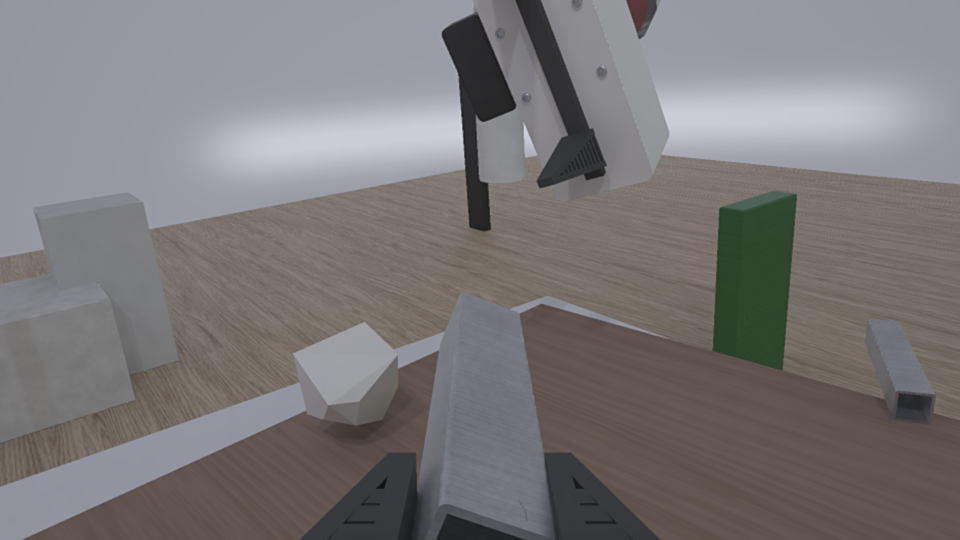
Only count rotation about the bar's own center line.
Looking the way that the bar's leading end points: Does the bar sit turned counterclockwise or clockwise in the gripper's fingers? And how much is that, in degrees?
Clockwise, 21°
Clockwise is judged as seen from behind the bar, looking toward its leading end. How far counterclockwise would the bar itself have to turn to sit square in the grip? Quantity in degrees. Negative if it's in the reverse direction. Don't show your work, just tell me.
21
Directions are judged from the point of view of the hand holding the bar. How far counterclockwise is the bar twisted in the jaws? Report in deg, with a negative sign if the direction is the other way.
-21
